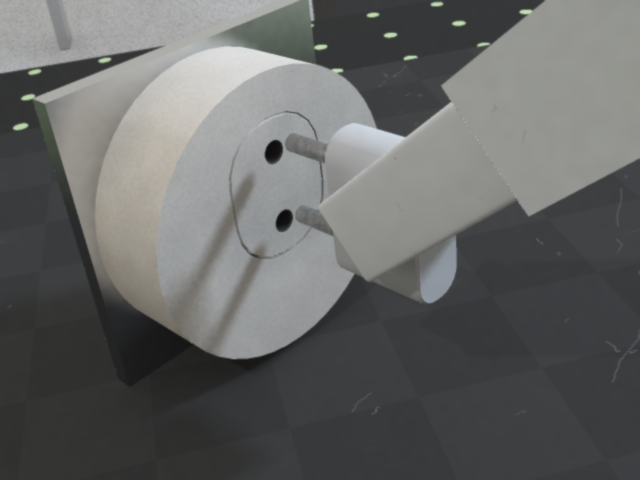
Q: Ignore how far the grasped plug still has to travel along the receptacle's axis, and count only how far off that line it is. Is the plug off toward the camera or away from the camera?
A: toward the camera

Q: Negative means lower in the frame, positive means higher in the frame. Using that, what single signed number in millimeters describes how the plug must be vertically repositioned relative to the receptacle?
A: -3.4 mm
